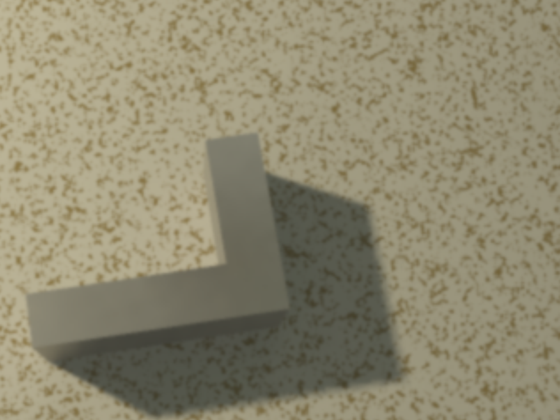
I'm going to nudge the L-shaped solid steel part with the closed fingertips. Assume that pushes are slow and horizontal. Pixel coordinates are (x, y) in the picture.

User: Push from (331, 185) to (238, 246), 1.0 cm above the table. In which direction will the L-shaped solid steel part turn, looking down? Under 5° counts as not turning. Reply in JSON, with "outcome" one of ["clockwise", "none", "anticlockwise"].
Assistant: {"outcome": "none"}
